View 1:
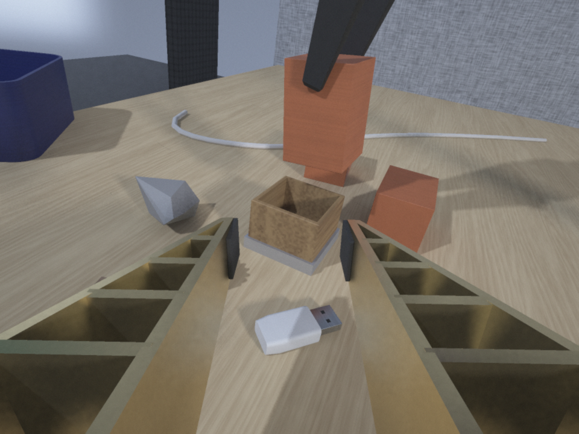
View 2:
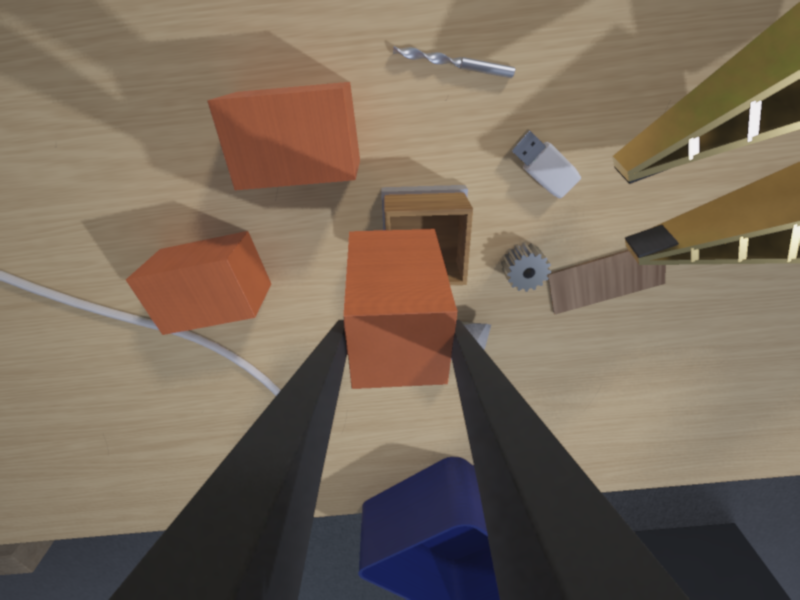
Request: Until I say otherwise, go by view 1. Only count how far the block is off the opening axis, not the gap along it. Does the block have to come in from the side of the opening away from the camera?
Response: Yes
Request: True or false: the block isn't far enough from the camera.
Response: False
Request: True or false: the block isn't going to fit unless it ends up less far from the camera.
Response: True
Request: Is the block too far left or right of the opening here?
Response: right
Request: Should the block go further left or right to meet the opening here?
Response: left
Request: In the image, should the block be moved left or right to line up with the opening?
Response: Left
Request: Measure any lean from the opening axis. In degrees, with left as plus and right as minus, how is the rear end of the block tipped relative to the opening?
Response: +6°
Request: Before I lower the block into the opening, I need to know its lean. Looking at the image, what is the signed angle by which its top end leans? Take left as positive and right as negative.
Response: 6°
